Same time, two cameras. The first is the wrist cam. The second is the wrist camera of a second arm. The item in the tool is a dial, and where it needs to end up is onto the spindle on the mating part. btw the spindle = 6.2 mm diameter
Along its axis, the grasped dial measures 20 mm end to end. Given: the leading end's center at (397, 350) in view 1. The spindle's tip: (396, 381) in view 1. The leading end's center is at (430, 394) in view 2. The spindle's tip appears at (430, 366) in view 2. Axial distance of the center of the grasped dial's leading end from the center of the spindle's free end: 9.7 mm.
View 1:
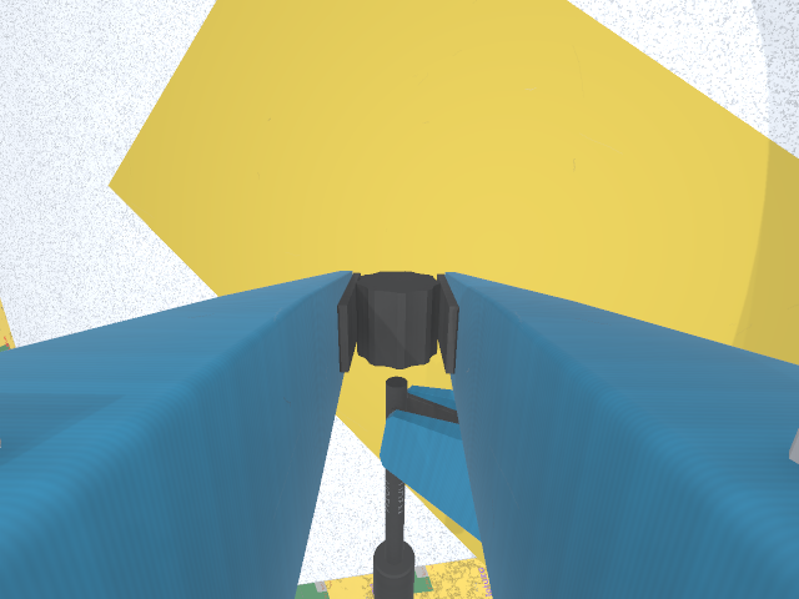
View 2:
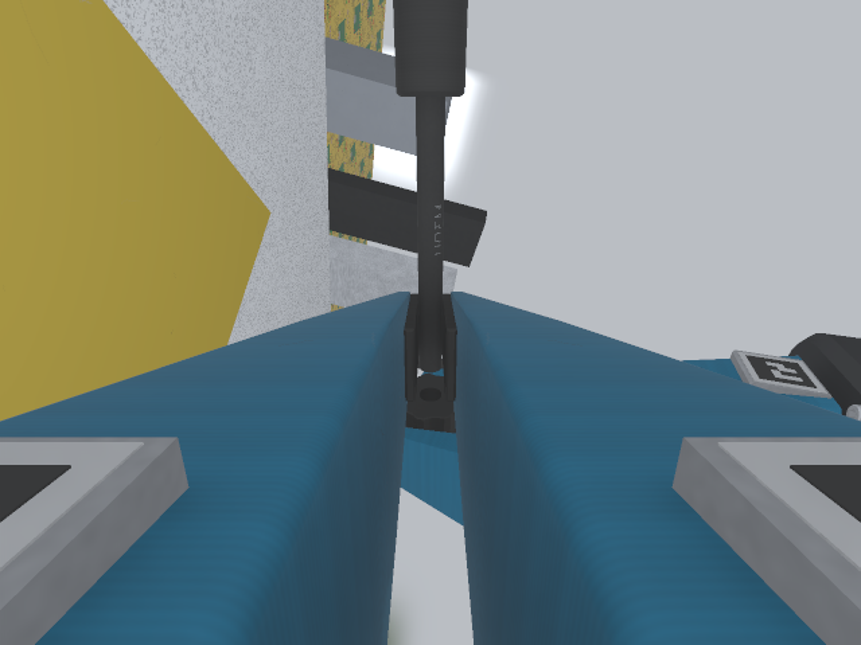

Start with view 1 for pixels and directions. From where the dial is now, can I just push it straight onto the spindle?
Yes. It's lined up and straight, so push it straight on.
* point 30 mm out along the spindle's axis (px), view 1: (398, 278)
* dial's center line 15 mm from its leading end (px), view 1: (397, 298)
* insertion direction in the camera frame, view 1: [-0.02, 0.95, 0.31]
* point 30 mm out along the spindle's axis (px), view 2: (430, 446)
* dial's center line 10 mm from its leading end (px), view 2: (430, 421)
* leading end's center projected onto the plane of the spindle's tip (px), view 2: (430, 366)
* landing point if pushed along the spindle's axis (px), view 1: (396, 381)
